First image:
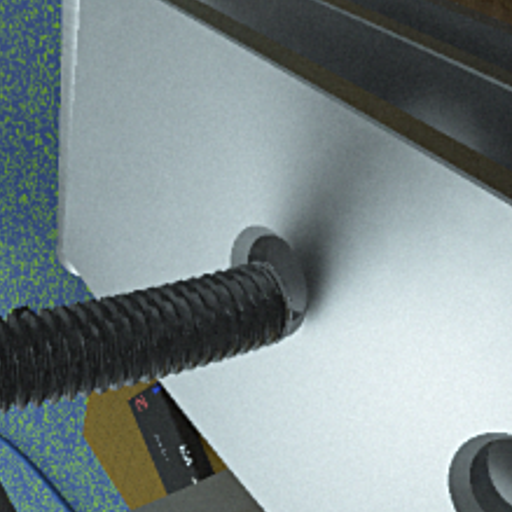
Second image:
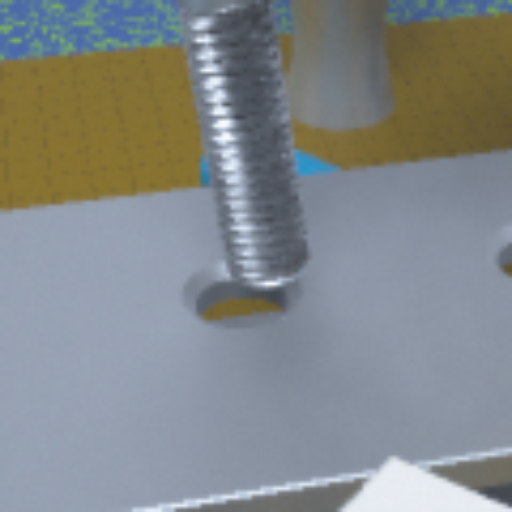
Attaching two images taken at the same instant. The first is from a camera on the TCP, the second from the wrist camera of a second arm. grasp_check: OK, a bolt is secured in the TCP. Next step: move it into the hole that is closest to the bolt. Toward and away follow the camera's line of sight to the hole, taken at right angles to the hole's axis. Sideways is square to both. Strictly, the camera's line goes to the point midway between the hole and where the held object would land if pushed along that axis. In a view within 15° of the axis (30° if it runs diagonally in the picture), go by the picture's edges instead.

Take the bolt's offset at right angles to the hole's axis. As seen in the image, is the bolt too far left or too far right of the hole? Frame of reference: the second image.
Too far right
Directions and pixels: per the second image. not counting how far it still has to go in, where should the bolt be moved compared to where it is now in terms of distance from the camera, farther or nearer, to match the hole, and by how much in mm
nearer, 2 mm
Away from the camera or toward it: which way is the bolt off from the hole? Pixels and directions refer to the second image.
away
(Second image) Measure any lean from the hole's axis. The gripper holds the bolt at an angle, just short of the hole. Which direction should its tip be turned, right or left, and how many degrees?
Left, 6 degrees
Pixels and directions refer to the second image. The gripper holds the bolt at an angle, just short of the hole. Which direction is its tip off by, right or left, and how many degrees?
Right, 6 degrees
